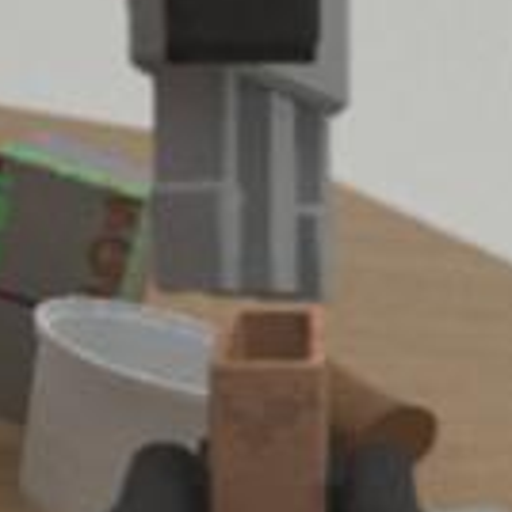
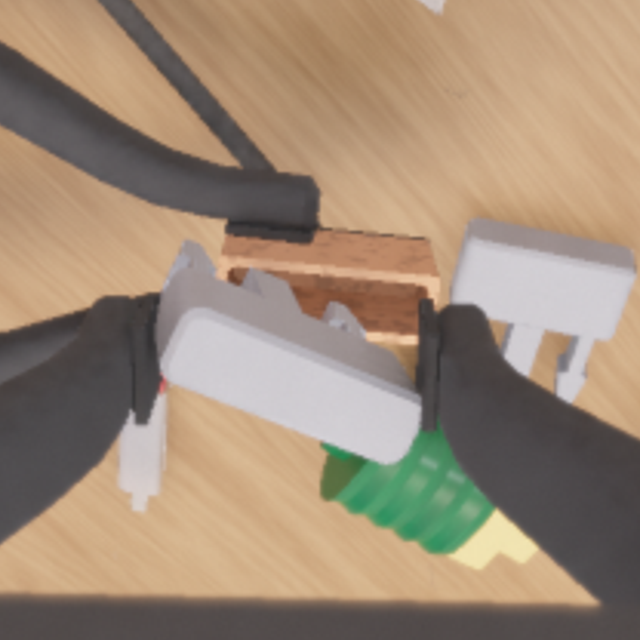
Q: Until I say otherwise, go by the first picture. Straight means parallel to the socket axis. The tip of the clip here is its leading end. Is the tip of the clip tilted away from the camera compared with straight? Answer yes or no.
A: no
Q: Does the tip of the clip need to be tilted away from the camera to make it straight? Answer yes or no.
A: yes
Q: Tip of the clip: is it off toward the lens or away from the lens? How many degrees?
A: Toward the lens, 11°
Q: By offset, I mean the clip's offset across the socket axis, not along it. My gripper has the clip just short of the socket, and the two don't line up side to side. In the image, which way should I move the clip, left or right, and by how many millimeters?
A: Right, 2.3 mm
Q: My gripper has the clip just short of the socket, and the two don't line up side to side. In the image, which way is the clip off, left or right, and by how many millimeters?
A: Left, 2.3 mm
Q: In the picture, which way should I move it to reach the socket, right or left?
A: right
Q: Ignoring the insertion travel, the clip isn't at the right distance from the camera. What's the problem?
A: It's too close to the camera.
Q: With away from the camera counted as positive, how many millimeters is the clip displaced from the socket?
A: -11.0 mm
